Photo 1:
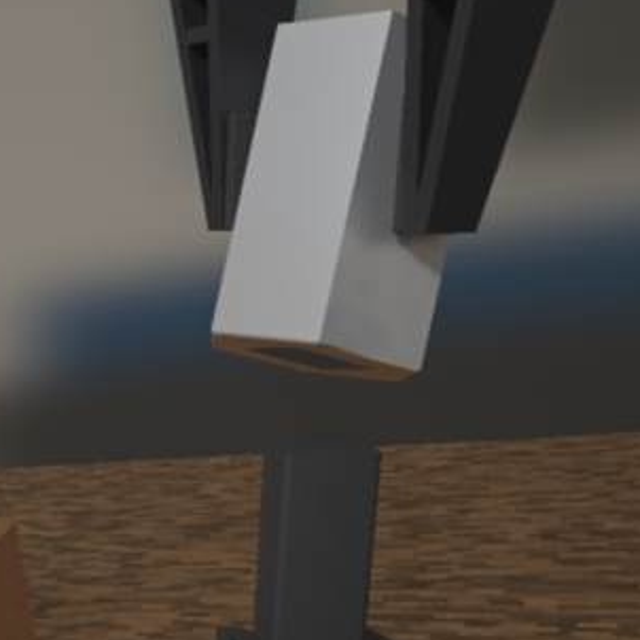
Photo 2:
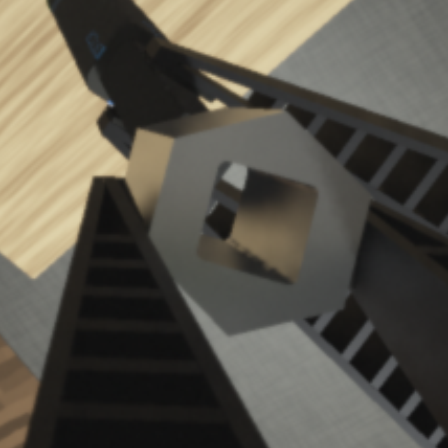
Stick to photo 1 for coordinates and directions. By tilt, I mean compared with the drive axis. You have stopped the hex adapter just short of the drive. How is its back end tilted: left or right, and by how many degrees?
Right, 8°
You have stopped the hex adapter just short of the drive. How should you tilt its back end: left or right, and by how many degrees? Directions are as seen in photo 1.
Left, 8°
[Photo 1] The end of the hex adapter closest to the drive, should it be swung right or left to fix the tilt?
It should be swung right.
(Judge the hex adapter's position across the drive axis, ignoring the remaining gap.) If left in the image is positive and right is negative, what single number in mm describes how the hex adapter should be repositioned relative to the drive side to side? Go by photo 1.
-2.3 mm
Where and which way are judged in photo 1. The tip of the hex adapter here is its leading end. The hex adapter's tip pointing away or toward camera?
toward
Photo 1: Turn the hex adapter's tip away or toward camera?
away
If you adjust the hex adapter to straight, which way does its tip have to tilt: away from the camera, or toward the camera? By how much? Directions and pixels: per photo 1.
Away from the camera, 15 degrees
